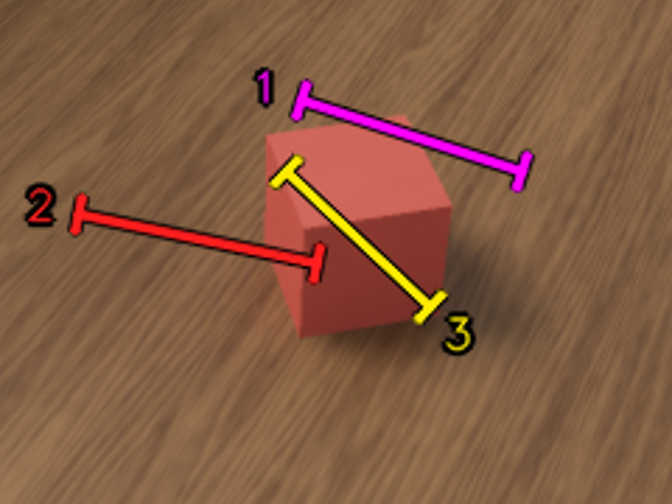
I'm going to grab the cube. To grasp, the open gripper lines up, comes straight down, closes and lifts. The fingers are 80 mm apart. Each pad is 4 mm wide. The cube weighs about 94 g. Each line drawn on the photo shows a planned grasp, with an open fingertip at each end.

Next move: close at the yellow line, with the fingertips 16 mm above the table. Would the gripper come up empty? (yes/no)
no
